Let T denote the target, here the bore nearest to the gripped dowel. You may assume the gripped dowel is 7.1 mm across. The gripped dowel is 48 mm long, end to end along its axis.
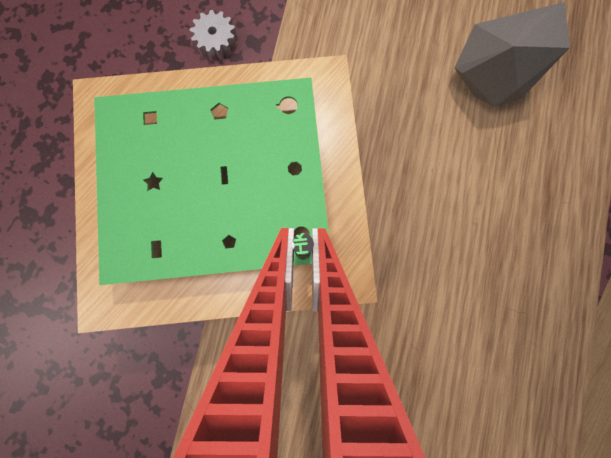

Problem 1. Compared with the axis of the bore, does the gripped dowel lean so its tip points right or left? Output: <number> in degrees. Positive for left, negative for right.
0

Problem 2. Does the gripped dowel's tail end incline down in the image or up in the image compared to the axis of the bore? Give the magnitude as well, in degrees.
0°
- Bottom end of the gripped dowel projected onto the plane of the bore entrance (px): (302, 252)
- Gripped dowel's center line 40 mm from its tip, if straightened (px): (302, 246)

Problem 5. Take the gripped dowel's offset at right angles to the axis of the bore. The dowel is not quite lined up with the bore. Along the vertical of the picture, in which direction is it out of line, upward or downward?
Downward

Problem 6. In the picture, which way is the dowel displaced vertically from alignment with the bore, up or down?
Down
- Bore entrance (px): (301, 234)
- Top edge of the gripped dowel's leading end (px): (302, 244)

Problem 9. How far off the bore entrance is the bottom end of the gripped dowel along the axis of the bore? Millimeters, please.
Hard to tell from nearly end-on: about 1 to 18 mm. A look from the side would settle it.
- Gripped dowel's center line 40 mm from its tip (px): (303, 245)
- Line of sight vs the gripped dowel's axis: 3°
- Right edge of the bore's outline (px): (310, 234)
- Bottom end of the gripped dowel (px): (302, 252)
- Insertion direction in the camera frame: [-0.01, 0.12, 0.99]
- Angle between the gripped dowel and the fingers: 43°
